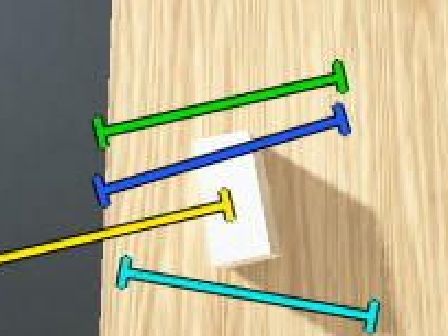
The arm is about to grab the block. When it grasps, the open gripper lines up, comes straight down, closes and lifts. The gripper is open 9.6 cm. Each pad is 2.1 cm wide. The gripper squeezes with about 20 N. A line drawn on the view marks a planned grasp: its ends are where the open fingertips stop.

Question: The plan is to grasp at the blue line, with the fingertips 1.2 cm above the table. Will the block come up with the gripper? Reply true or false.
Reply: true
